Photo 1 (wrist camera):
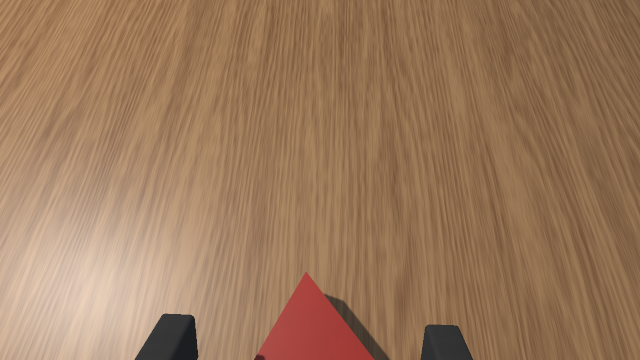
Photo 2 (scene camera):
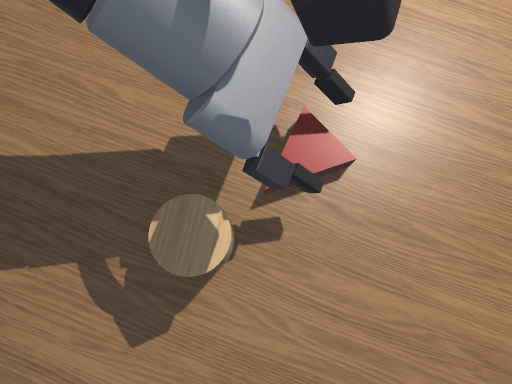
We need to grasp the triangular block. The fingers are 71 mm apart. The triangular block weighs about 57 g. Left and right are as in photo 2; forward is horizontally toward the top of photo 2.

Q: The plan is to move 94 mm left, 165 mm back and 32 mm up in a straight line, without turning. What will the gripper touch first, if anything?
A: Nothing
